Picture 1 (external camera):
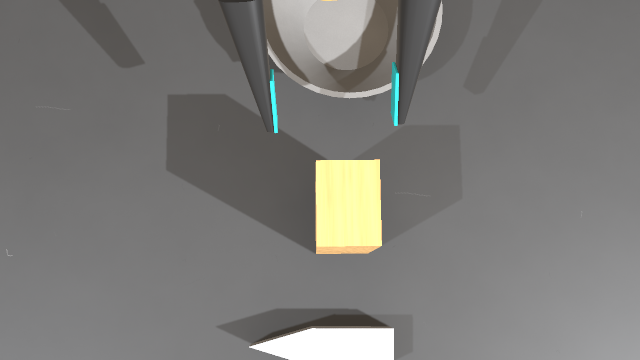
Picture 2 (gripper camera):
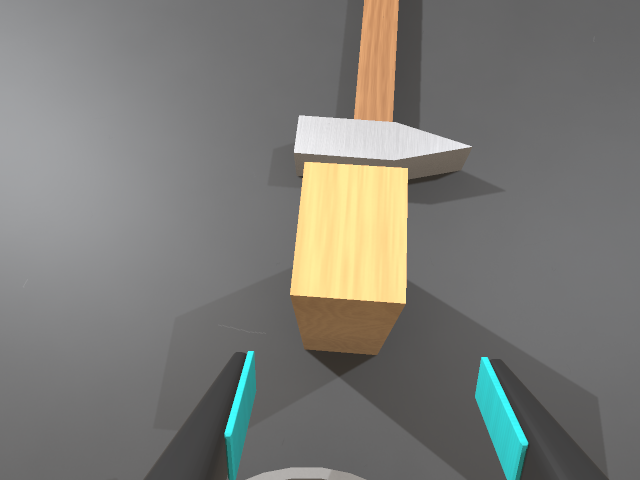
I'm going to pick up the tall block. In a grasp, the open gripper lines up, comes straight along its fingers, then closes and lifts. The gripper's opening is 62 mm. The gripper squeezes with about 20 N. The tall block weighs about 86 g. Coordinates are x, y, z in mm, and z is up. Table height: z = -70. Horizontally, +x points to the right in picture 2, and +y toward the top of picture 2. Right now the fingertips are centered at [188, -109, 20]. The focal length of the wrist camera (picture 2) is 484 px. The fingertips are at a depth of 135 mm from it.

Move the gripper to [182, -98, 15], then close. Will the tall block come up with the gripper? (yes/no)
no

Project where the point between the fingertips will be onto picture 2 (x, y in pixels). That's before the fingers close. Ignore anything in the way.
[344, 340]

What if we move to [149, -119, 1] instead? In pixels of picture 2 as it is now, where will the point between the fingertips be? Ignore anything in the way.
[236, 417]

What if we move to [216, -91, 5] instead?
[447, 323]

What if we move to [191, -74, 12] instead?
[369, 265]

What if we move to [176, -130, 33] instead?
[321, 458]
